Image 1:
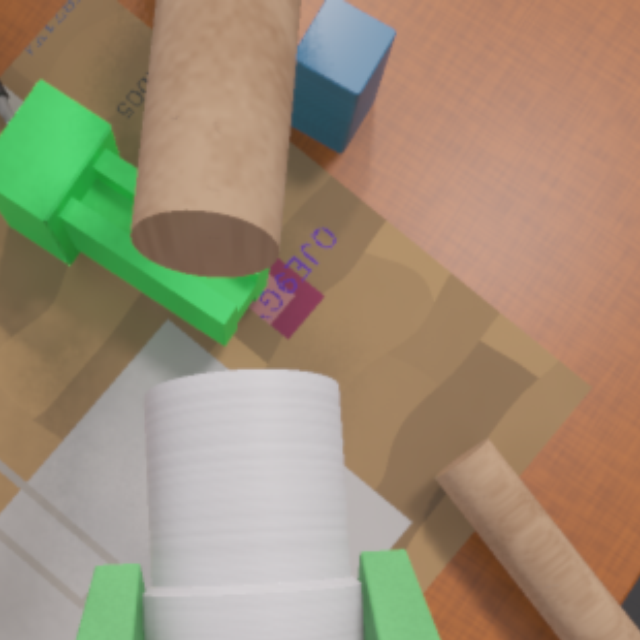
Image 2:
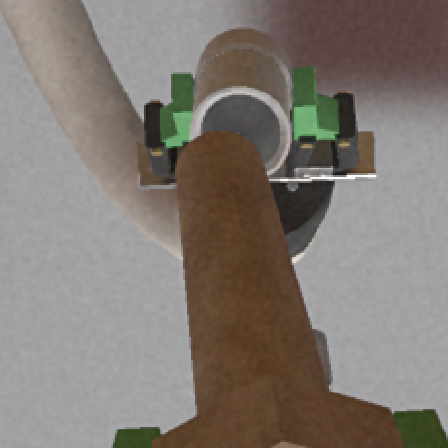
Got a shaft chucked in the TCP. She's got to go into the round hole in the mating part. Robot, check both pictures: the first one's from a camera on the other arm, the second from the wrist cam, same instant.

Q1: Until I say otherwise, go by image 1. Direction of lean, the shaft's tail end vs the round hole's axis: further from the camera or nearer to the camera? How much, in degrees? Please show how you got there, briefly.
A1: Tip at [205, 247]
30 mm back along its center line: [220, 86]
If it were straight, that would be at [196, 83]
The difference has a component of 2.7 px further from the camera
At about 3.6 px/mm, that's 2.7 / 3.6 = 0.8 mm
Its tail end leans asin(0.8 / 30) = 2° that way, so its tip points nearer to the camera
Final answer: 2 deg further
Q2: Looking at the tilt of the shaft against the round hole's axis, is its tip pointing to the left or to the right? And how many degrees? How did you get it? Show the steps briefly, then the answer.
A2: Tip at [205, 247]
30 mm back along its center line: [220, 86]
If it were straight, that would be at [196, 83]
The difference has a component of 23.9 px to the right
At about 5.62 px/mm, that's 23.9 / 5.62 = 4.3 mm
Its tail end leans asin(4.3 / 30) = 8° that way, so its tip points to the left
Final answer: 8 deg left
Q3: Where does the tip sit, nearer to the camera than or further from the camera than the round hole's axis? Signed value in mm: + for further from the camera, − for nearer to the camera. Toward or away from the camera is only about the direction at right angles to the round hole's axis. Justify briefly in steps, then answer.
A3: Image 1: tip at [205, 247], round hole at [241, 394]
Image 2: tip at [220, 173], round hole at [240, 137]
Let g be the gap along the axis, d the offset away from image 1's camera, and s the offset to the right in image 1
s ≈ -4.8 mm
In image 1 it looks 25.7 mm out along the axis: 0.98 g - 0.22 d = 25.7
In image 2 it looks 10.5 mm out along the axis: 0.44 g - 0.89 d - 0.14 s = 10.5
Solving: g = 26.7 mm, d = 2.2 mm
Final answer: +2.2
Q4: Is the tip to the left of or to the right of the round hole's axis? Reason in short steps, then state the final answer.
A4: Tip at [205, 247], round hole at [241, 394]
Gap along the axis ≈ 26.8 mm
Pushed straight in, it lands at [212, 398]
Its miss has a component of 28.5 px to the left
Scale that way ≈ 5.9 px/mm
Offset = 28.5 / 5.9 = 4.8 mm
Final answer: Left
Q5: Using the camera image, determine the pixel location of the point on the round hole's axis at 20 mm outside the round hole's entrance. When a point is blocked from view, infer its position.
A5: [234, 278]
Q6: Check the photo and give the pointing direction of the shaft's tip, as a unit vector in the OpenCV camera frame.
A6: [-0.09, 0.99, -0.11]
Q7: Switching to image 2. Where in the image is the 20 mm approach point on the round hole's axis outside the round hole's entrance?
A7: [238, 168]
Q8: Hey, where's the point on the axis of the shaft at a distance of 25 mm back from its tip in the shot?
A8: [228, 217]
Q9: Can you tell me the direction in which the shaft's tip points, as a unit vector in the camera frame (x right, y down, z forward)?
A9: [-0.14, -0.67, 0.73]
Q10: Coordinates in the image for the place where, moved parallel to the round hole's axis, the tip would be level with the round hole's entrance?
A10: [224, 131]
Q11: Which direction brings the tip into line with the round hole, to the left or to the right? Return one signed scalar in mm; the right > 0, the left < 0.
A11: +5.2
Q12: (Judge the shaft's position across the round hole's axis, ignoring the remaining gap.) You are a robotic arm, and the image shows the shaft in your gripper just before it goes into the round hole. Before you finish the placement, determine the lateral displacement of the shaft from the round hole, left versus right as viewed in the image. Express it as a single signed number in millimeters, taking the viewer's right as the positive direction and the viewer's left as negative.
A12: -5.2 mm
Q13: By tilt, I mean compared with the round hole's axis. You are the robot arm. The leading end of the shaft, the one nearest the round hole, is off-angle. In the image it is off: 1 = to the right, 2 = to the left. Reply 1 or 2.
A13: 2
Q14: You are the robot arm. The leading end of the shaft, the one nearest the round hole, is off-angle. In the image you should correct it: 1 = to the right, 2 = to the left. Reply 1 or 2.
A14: 1
